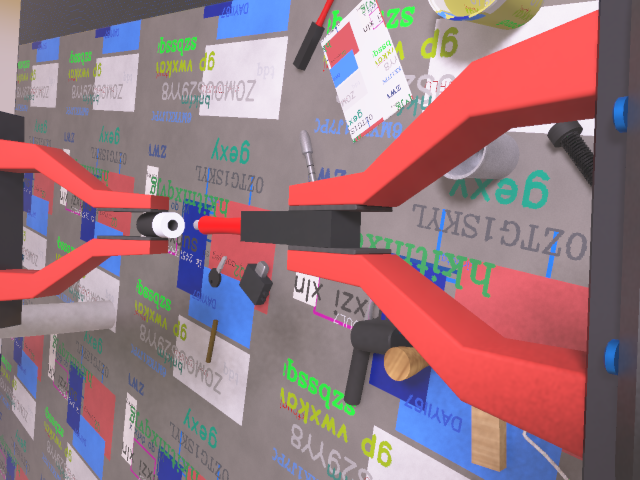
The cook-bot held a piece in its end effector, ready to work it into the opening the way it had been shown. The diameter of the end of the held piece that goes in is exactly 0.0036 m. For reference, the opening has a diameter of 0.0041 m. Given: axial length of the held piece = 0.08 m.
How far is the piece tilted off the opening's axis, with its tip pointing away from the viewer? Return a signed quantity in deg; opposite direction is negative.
1.6
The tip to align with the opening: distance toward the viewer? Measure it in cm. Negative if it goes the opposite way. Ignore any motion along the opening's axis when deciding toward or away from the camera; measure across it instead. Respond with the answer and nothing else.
-0.11
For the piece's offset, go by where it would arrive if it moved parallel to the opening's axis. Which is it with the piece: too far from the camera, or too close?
Too close to the camera, 1.1 mm.
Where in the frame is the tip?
(197, 224)
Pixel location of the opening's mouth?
(172, 225)
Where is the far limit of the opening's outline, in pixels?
(177, 225)
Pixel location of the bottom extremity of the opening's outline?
(172, 230)
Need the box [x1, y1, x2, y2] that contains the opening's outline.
[167, 220, 177, 230]
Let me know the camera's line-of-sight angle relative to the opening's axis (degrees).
25.4
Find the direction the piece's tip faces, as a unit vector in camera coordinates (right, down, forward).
[-0.62, -0.04, 0.78]
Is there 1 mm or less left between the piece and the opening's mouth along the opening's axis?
No
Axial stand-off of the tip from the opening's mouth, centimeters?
2.23 cm
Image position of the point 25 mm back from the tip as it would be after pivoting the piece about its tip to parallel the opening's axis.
(235, 225)
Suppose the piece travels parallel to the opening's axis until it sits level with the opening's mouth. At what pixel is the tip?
(170, 224)
